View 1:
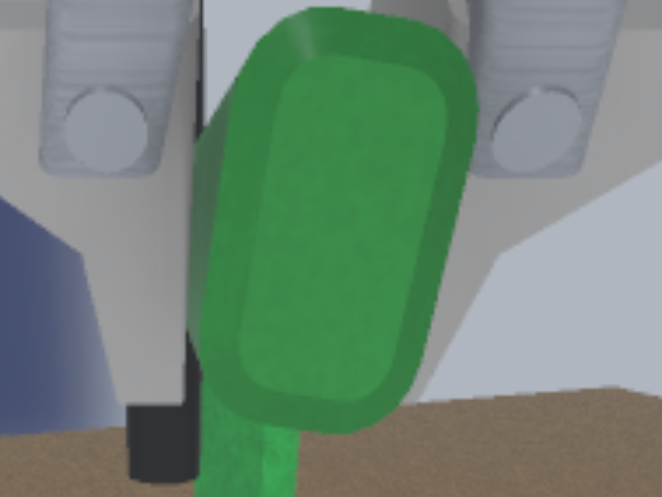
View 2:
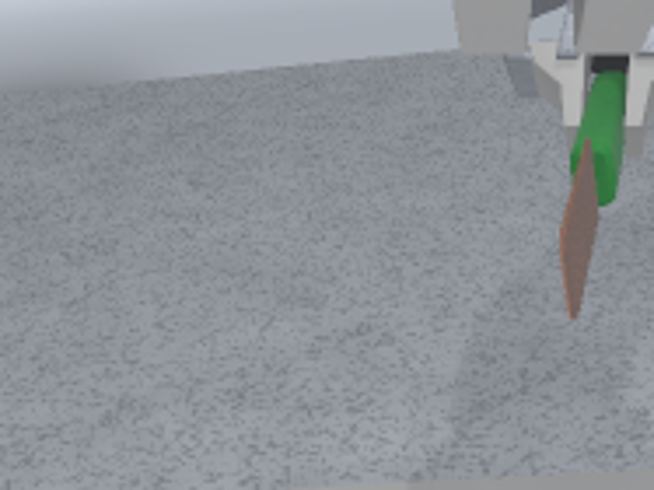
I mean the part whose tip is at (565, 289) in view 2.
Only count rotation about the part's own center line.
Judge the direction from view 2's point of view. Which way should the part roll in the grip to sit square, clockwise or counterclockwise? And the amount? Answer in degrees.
clockwise, 7.4°

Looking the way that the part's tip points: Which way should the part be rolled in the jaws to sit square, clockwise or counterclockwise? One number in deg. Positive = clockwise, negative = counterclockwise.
-7.4

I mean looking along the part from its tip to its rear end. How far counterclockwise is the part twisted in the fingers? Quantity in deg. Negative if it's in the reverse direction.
7.4
